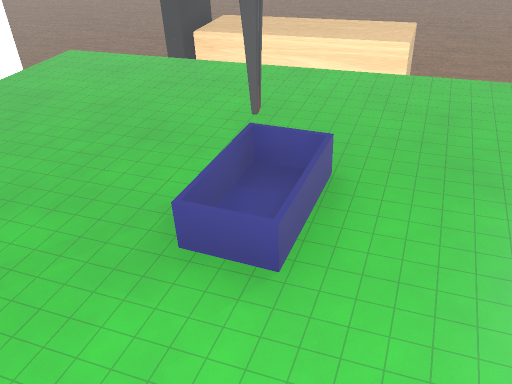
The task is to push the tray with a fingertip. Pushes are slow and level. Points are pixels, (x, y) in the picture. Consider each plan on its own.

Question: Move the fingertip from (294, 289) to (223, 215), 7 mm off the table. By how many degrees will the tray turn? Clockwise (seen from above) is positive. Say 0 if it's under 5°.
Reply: 26

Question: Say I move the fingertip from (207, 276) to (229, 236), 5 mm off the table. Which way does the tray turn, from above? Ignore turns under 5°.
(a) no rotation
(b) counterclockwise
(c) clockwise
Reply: a

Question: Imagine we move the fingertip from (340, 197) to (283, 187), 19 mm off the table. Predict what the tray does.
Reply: It slides along with almost no turn.
